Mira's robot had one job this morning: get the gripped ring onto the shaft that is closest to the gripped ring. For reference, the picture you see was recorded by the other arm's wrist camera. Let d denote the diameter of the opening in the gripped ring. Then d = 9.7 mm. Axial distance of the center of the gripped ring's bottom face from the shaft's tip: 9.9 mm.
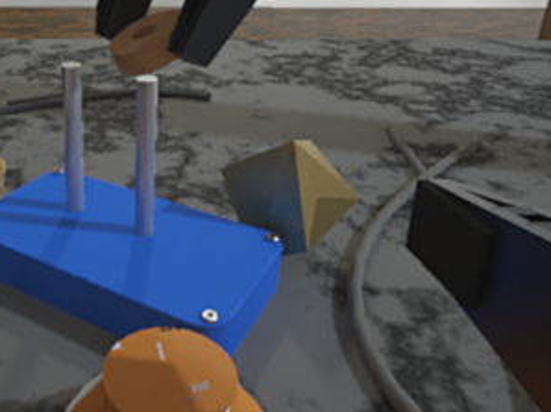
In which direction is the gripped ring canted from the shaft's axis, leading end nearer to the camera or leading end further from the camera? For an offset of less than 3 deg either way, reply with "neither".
further
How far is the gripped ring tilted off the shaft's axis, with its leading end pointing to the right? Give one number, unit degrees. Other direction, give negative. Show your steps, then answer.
Leading end at [155, 53]
10 mm back along its center line: [143, 29]
If it were straight, that would be at [156, 25]
The difference has a component of 12.4 px to the left
At about 2.9 px/mm, that's 12.4 / 2.9 = 4.3 mm
Its upper end leans asin(4.3 / 10) = 25° that way, so its leading end points to the right
So: +25
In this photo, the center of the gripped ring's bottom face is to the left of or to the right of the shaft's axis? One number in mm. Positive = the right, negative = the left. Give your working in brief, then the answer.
Leading end at [155, 53], shaft at [146, 78]
Gap along the axis ≈ 9.9 mm
Pushed straight on, it lands at [154, 80]
Its miss has a component of 7.9 px to the right
Scale that way ≈ 2.78 px/mm
Offset = 7.9 / 2.78 = 2.8 mm
So: +2.8
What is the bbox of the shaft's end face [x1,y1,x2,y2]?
[136, 75, 157, 81]
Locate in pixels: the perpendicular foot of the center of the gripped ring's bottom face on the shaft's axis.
[147, 52]
